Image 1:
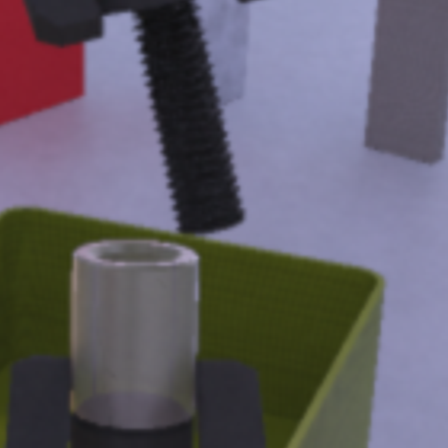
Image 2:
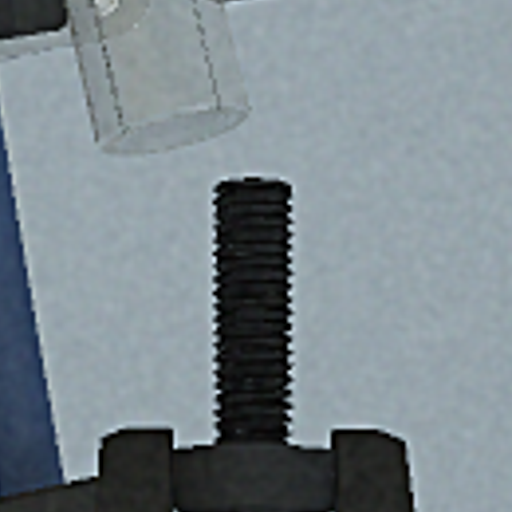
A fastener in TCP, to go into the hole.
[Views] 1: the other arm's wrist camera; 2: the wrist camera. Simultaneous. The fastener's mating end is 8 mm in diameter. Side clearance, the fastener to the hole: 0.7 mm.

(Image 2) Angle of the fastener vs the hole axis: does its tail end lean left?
yes
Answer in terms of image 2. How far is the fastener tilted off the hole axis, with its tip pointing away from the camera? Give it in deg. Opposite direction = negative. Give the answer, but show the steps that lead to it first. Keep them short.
If it were straight, the fastener would be seen about 80° from end-on
It's seen about 77° from end-on
Its tail end leans 80 - 77 = 3° towards the camera, so its tip points away from the camera
Final answer: 3
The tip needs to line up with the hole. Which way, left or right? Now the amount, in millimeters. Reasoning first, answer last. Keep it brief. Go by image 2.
Tip at (253, 186), hole at (174, 133)
Gap along the axis ≈ 4.9 mm
Pushed straight in, it lands at (241, 138)
Its miss has a component of 63.3 px right
Scale that way ≈ 10.42 px/mm
Offset = 63.3 / 10.42 = 6.1 mm
Final answer: 6.1 mm left
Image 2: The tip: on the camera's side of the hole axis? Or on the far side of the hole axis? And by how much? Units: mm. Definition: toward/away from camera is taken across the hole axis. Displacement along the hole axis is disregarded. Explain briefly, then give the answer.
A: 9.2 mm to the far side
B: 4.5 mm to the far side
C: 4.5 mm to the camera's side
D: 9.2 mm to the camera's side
Image 2: tip at (253, 186), hole at (174, 133)
Image 1: tip at (211, 225), hole at (135, 253)
Let g be the gap along the axis, d the offset away from image 2's camera, and s the offset to the right in image 2
s ≈ 6.1 mm
In image 2 it looks 6.9 mm out along the axis: 0.98 g + 0.22 d = 6.9
In image 1 it looks 3.3 mm out along the axis: 0.98 g - 0.21 d + 0.06 s = 3.3
Solving: g = 5.0 mm, d = 9.2 mm
Final answer: A
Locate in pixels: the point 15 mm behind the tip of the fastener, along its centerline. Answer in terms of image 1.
(183, 95)
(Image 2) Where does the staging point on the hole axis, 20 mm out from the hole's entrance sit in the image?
(224, 341)
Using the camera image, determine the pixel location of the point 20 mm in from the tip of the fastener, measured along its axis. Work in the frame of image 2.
(253, 390)
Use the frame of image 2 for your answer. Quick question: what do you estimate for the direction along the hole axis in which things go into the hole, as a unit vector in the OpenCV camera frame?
[-0.23, -0.95, 0.20]
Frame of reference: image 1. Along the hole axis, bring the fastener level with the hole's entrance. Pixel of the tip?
(210, 269)
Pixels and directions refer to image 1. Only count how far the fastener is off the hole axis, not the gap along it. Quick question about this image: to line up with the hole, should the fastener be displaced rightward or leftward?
It should be displaced leftward.
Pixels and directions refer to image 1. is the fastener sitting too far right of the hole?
yes
